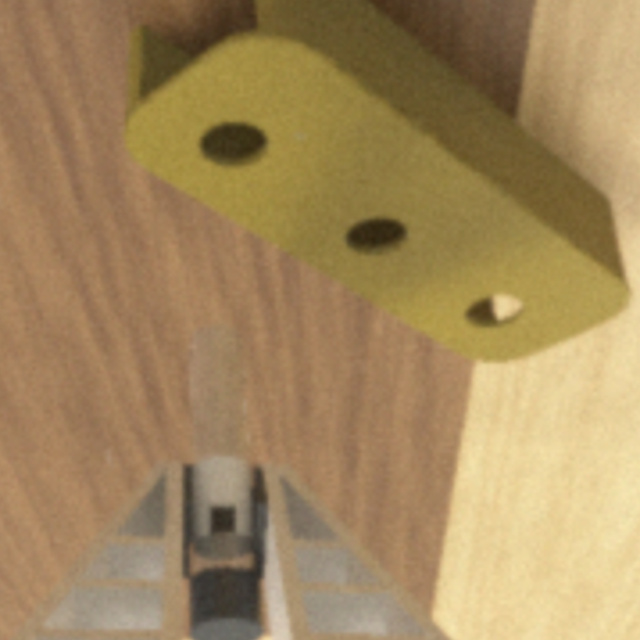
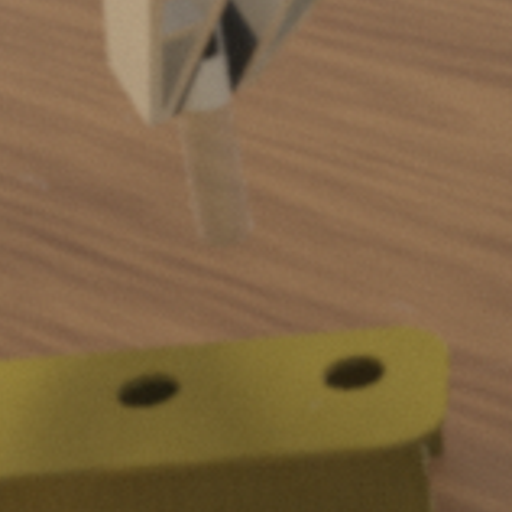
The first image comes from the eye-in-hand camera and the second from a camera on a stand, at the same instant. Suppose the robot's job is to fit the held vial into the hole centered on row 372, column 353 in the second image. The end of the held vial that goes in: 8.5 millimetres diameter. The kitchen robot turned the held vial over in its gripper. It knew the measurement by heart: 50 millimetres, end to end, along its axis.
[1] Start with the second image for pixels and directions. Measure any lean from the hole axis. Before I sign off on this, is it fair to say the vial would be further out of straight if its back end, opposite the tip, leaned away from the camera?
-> No
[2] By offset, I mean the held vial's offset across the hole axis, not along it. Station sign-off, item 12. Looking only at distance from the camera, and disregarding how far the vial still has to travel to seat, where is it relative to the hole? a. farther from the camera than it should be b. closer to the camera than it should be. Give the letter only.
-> a
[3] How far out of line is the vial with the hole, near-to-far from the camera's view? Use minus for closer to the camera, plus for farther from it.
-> +28.4 mm
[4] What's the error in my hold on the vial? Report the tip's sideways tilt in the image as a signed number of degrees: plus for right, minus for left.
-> -1.9°
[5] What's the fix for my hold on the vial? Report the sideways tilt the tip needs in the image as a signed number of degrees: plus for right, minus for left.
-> 1.9°
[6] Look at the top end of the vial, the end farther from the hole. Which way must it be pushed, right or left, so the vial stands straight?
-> Left
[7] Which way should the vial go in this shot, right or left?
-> It should go right.
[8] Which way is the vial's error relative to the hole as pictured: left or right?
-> Left
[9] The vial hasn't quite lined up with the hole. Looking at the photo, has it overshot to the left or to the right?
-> It has overshot to the left.
